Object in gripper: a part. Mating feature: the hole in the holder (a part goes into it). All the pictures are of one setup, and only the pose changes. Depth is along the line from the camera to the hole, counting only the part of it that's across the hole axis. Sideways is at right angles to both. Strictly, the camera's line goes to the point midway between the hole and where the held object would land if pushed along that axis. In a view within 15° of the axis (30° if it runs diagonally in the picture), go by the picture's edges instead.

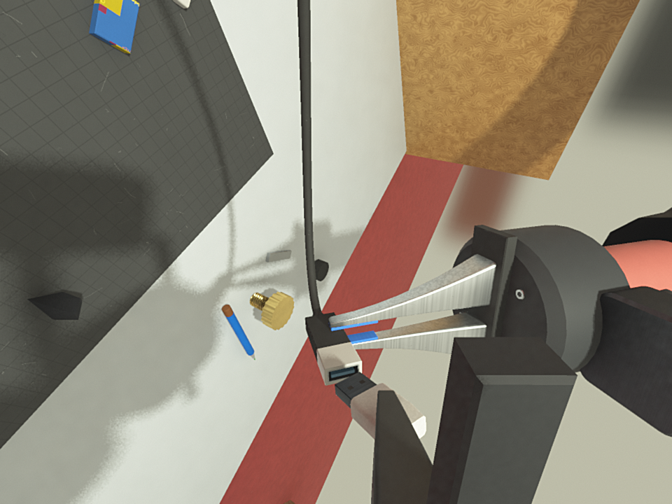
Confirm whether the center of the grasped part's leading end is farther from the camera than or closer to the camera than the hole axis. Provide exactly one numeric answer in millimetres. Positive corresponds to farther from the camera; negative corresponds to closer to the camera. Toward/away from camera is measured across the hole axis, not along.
0.0
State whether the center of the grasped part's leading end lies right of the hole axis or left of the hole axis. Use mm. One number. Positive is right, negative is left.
0.0
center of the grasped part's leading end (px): (347, 382)
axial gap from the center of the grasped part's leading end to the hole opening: 5.4 mm

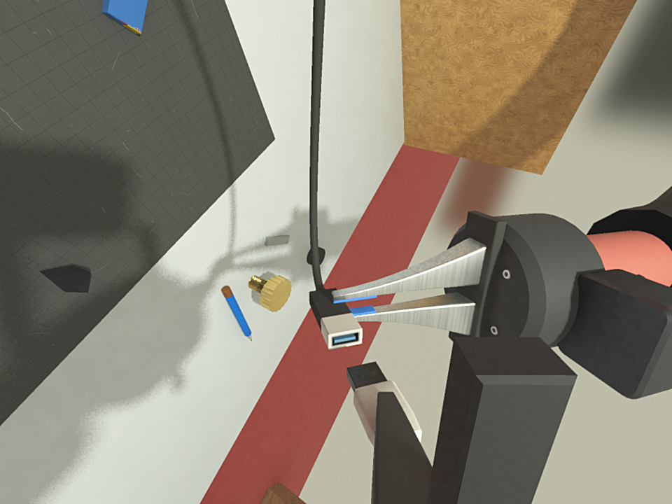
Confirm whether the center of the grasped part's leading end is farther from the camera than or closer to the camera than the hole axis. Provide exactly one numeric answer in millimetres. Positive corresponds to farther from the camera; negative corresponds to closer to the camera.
0.0
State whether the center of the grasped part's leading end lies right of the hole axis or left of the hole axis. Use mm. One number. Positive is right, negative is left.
0.0
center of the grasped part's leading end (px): (361, 368)
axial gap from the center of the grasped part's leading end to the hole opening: 18.9 mm

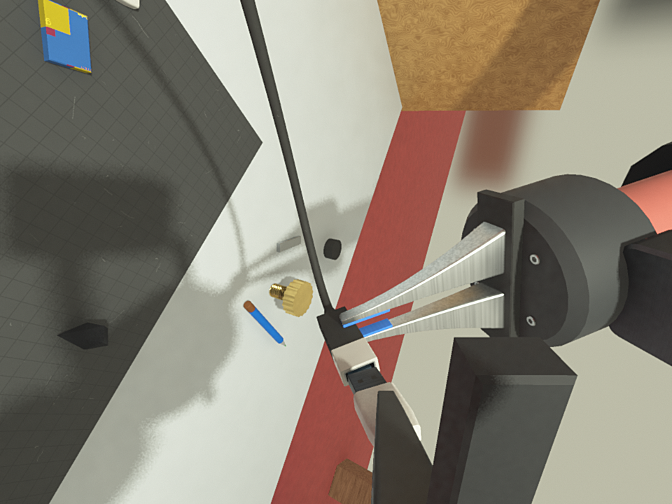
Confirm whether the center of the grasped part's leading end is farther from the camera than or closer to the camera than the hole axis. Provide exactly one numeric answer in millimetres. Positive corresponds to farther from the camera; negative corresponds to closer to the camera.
+0.1
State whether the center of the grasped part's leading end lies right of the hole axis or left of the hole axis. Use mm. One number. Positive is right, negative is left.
0.0
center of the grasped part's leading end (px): (362, 375)
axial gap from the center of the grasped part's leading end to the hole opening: 1.9 mm

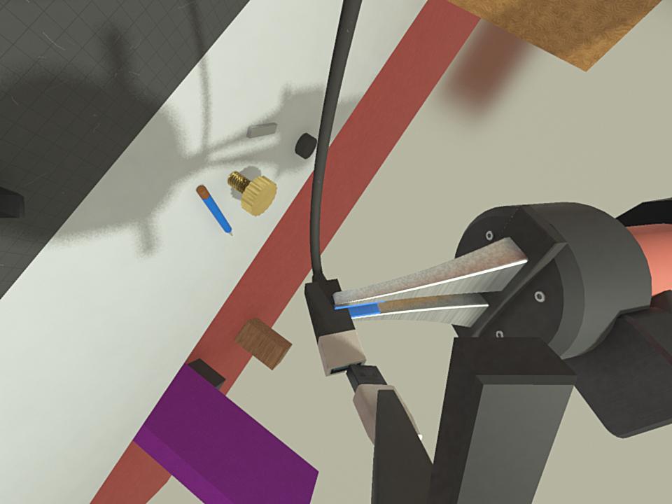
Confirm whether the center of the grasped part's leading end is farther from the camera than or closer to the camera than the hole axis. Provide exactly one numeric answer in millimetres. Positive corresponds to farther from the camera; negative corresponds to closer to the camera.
+1.5
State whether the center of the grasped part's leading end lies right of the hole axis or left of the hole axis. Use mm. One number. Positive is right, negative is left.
+5.4
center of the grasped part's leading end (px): (361, 369)
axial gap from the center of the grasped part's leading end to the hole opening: 1.8 mm
